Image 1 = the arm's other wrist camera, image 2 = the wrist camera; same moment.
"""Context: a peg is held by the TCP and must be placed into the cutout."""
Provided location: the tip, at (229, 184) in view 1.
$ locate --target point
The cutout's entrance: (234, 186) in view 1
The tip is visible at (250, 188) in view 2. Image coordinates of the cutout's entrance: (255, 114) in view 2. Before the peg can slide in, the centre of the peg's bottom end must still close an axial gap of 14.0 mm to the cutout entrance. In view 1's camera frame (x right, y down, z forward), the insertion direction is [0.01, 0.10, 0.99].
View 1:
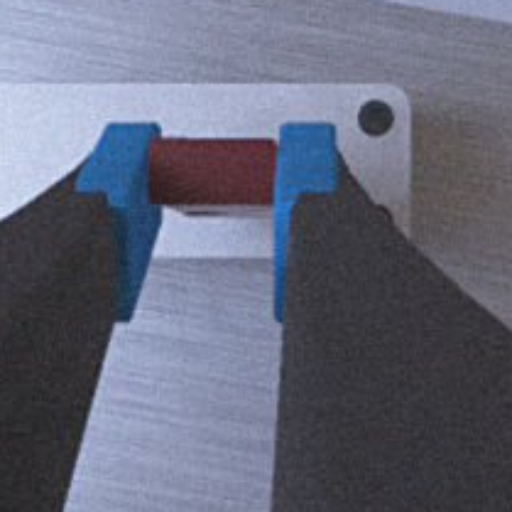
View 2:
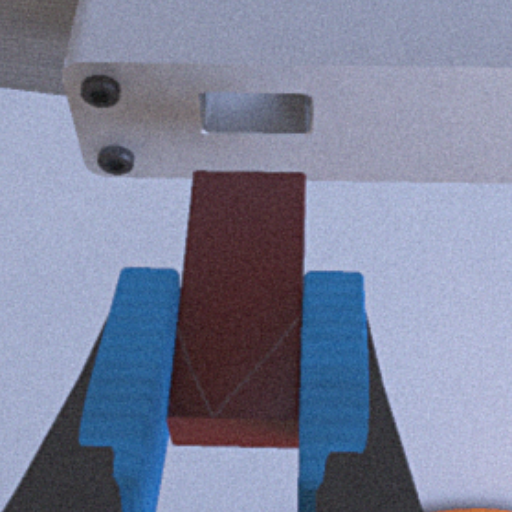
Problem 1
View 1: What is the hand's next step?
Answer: It's lined up and straight, so guide it straight in.
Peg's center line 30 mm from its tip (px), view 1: (215, 173)
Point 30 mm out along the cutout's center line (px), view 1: (222, 177)
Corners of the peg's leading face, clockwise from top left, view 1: (176, 155), (282, 156), (282, 212), (175, 212)
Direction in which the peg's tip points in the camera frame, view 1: [0.01, 0.10, 0.99]
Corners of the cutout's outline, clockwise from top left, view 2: (197, 93), (311, 95), (311, 135), (202, 133)
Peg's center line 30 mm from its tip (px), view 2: (237, 385)
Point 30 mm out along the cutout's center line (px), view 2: (244, 287)
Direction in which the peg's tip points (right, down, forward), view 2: [0.03, -0.77, 0.64]
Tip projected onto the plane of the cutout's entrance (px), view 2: (255, 113)
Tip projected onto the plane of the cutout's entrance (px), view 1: (234, 187)
